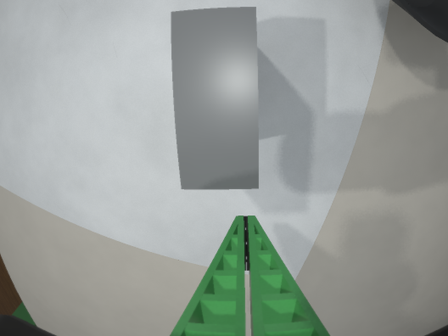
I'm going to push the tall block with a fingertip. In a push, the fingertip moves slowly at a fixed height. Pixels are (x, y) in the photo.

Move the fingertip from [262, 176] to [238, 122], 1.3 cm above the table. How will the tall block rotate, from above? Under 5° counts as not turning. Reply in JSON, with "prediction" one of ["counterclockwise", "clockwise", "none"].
{"prediction": "none"}
